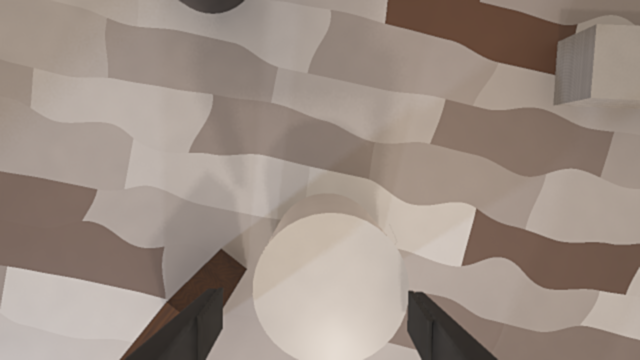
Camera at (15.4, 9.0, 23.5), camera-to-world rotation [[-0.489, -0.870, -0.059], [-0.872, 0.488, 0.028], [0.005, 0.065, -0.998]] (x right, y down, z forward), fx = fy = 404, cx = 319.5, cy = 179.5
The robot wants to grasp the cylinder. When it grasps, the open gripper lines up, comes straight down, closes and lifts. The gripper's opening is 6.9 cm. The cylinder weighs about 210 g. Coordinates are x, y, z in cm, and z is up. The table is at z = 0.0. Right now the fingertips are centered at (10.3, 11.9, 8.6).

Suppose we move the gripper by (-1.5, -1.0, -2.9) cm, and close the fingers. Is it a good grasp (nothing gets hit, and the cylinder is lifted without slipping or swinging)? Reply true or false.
false
